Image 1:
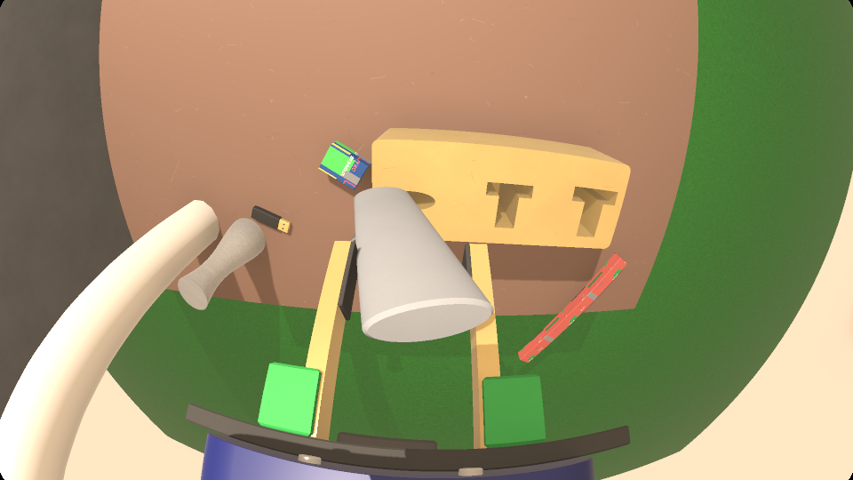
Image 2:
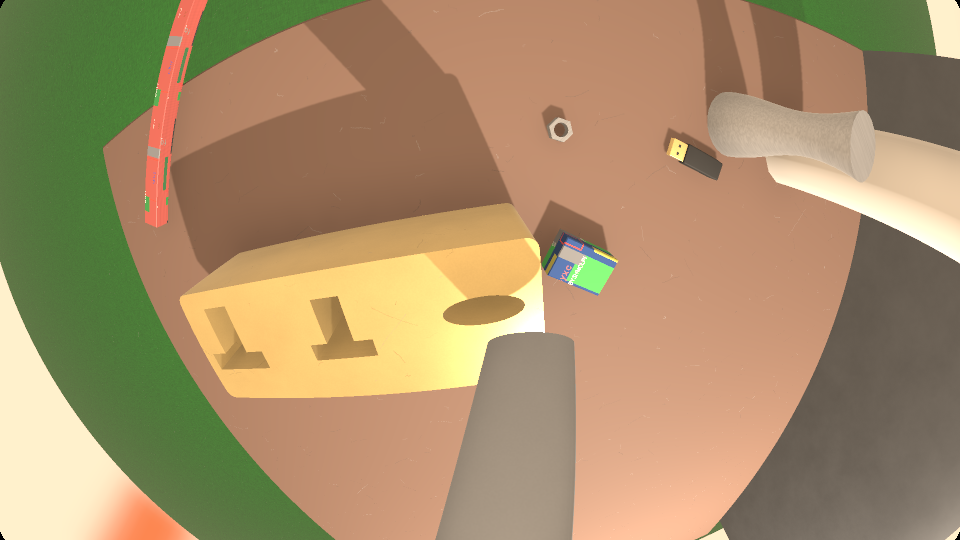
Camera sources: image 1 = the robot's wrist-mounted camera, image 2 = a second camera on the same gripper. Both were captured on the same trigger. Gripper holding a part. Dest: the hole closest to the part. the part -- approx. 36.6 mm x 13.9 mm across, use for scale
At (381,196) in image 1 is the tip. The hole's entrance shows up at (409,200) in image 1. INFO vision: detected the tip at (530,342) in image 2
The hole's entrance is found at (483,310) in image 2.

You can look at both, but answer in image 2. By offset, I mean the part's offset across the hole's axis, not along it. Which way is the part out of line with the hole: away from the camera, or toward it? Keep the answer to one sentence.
It is out of line away from the camera.

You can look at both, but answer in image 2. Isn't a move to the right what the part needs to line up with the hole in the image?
No

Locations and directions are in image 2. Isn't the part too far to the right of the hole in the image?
Yes

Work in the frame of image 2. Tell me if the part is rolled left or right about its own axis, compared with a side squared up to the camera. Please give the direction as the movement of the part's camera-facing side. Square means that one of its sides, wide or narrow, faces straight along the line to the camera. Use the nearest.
Left

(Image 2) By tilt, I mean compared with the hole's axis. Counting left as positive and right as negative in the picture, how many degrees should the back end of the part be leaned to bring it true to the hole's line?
-14.9°

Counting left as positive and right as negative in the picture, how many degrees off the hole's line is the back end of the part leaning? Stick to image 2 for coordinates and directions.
14.9°

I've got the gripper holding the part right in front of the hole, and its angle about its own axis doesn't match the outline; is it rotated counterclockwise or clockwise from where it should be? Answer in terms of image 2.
It's rotated 1.9° counterclockwise from where it should be.

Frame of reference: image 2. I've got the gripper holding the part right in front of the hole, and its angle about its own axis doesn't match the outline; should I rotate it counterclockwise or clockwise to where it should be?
Rotate it 1.9° clockwise.

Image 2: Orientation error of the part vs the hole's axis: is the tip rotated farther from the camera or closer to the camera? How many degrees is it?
4.5° closer
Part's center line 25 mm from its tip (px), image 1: (385,207)
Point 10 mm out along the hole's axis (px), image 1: (408,205)
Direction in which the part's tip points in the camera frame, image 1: [-0.23, -0.38, 0.90]
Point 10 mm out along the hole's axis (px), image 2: (485,322)
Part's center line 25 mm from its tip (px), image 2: (525,388)
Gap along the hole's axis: 1.74 cm
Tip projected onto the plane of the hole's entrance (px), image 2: (523,320)
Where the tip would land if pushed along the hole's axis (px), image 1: (385,188)

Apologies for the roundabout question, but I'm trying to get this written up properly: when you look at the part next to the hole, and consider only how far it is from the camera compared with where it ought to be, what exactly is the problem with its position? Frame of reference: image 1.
It's too close to the camera

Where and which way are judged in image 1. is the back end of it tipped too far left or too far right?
right

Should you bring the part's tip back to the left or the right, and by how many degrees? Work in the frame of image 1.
The right, 12.2°
